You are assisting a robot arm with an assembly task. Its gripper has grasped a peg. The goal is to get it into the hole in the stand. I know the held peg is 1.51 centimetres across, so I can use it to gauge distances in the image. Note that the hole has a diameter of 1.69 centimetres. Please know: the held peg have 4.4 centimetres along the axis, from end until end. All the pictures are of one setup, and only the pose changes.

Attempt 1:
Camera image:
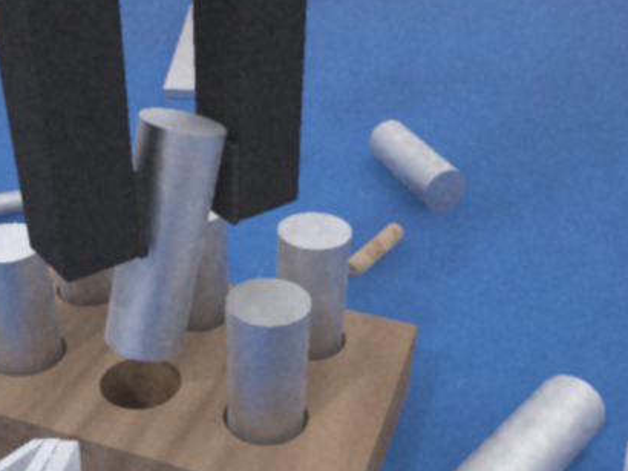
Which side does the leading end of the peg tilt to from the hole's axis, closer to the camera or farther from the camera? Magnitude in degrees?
7° closer
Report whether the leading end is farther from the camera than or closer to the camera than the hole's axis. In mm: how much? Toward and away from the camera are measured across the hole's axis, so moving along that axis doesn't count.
3.0 mm closer
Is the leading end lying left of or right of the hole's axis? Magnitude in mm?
1.3 mm right
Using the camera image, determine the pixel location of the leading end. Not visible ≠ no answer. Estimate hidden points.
(143, 340)

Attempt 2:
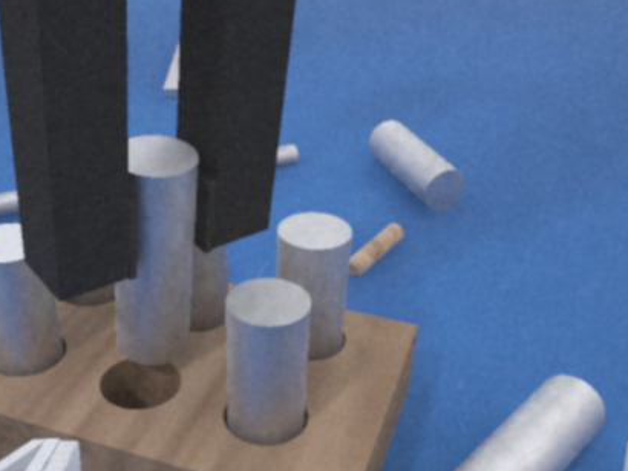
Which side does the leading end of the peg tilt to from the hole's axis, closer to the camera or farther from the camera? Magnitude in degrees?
4° farther
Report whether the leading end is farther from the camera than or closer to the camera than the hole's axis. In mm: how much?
7.5 mm farther
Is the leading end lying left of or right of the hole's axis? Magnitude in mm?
3.2 mm right
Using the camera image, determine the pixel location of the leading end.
(152, 340)

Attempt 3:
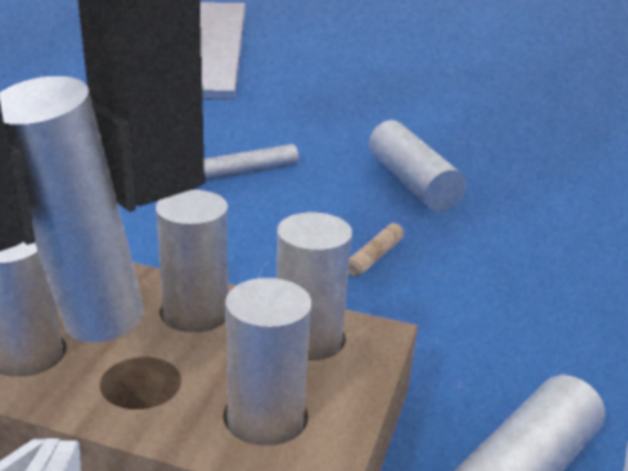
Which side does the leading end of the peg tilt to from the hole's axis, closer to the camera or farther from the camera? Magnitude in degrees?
5° farther
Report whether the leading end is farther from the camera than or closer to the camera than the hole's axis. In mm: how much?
4.0 mm closer
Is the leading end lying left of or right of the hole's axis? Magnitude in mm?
5.7 mm left
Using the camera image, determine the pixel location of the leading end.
(103, 314)

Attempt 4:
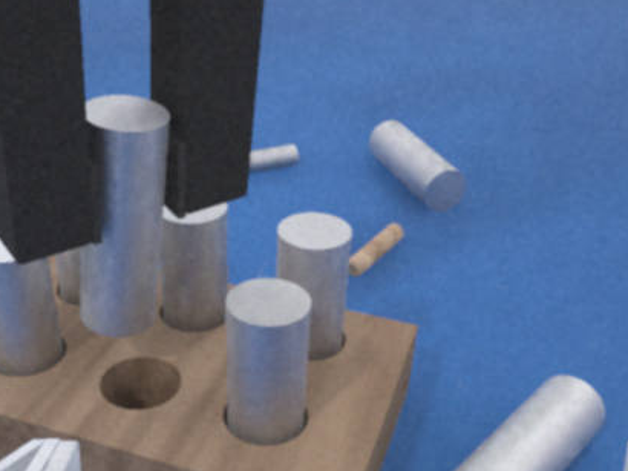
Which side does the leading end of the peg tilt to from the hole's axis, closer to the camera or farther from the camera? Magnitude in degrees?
3° farther
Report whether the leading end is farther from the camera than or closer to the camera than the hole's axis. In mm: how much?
7.2 mm farther
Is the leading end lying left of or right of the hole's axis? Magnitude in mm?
3.2 mm left
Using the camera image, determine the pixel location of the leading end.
(118, 314)

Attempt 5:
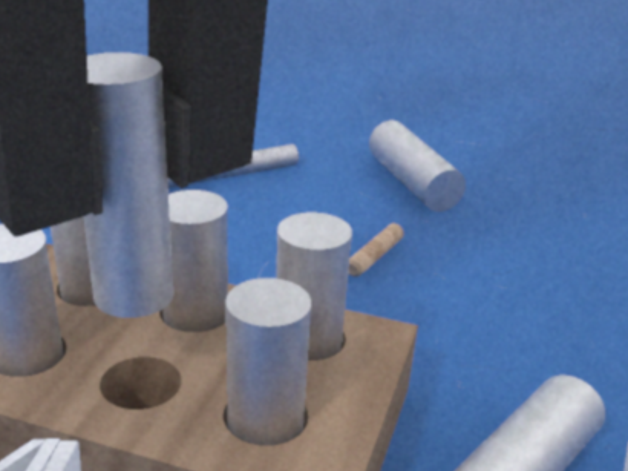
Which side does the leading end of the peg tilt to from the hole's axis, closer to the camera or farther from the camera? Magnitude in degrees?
0°
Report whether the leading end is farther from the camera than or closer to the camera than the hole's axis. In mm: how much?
0.3 mm closer
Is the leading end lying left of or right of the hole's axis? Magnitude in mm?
0.2 mm right
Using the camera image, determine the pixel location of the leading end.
(133, 294)

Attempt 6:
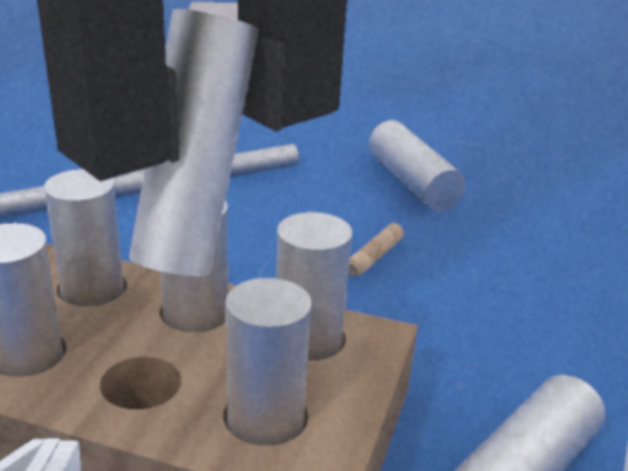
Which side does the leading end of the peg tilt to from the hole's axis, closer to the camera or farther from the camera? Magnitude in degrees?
21° closer
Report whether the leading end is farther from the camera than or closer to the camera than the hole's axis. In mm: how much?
2.8 mm closer
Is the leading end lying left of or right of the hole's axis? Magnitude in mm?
7.3 mm right
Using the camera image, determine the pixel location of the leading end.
(170, 265)

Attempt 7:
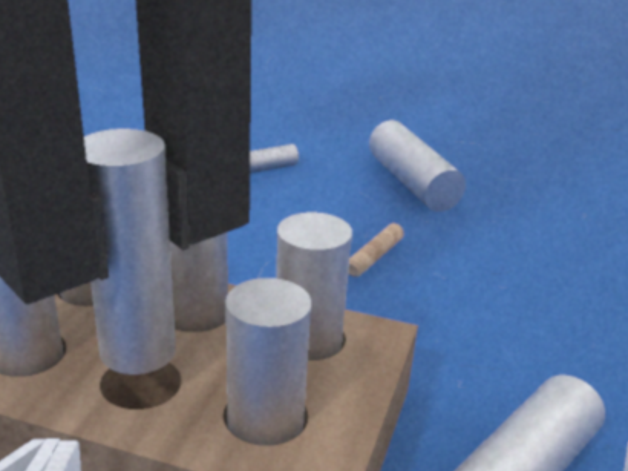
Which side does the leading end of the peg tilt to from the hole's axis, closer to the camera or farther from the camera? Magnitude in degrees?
0°
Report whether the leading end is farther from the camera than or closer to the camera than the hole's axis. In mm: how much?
0.0 mm
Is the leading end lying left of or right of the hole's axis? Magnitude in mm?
0.0 mm
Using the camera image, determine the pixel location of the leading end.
(137, 350)

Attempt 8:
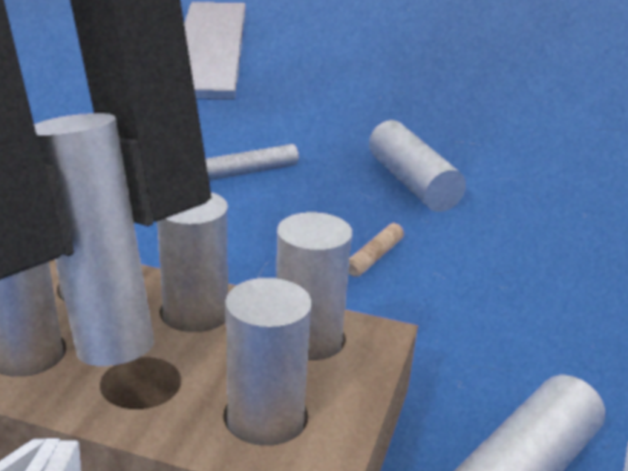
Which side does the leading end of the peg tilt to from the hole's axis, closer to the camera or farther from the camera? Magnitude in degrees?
11° closer
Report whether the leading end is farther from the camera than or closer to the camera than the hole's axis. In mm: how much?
2.0 mm closer
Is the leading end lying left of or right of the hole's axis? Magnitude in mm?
4.2 mm left
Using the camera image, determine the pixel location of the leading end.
(115, 346)
